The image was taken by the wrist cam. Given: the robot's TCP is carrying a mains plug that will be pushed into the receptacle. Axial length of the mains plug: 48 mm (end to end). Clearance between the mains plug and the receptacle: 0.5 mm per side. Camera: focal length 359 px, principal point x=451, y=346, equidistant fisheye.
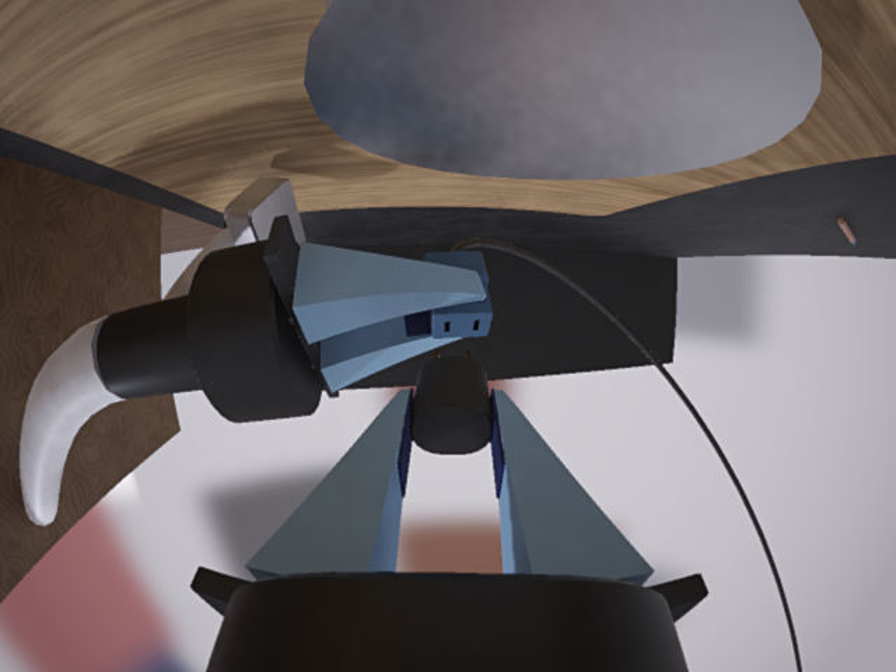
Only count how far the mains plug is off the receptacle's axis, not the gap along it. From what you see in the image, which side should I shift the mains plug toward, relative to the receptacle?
The right
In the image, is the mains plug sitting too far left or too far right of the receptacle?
Left
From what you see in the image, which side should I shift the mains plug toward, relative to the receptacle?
The right
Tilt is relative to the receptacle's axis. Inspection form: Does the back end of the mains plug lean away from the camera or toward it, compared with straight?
The back end leans 29° toward the camera.
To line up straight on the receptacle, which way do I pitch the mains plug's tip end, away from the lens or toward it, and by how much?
Toward the lens, 29°
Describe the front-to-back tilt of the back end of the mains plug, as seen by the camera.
Leaning toward the camera
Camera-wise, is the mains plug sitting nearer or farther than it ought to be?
farther
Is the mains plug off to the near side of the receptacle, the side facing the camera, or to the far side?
far
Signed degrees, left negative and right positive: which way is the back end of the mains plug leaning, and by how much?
-3°
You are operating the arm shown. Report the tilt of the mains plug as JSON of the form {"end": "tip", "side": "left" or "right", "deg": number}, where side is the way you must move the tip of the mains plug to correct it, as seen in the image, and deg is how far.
{"end": "tip", "side": "left", "deg": 3}
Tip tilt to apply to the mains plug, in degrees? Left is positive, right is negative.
+3°
